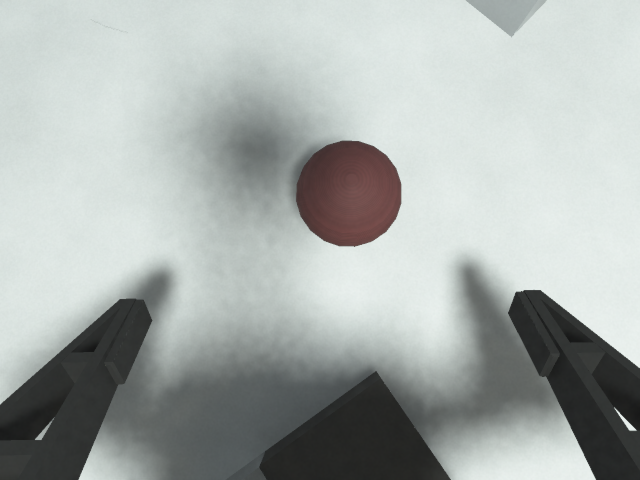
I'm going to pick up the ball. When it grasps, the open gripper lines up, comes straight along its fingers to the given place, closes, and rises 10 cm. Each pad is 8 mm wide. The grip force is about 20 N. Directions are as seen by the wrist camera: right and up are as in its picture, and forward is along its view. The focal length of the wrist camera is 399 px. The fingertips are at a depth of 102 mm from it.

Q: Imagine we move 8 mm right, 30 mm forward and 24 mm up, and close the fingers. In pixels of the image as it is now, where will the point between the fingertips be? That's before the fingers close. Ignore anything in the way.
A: [350, 217]

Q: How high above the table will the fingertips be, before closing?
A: 10 mm

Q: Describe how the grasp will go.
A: It's held firmly, and lifts cleanly.

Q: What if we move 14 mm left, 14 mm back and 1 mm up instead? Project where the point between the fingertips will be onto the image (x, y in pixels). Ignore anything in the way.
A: [264, 311]

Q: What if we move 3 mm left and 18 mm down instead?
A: [316, 374]

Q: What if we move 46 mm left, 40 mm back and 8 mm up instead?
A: [42, 298]
